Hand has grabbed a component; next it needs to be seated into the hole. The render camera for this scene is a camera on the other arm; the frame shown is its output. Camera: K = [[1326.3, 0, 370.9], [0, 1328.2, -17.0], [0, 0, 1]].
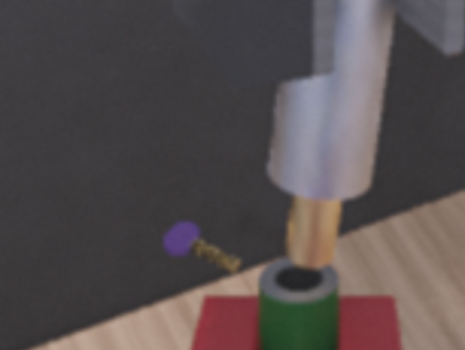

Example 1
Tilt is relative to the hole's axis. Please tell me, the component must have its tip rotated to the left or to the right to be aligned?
To the right.
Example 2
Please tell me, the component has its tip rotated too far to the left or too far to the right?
Too far to the left.
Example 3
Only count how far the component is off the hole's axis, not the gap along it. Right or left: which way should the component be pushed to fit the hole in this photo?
It should be pushed to the left.
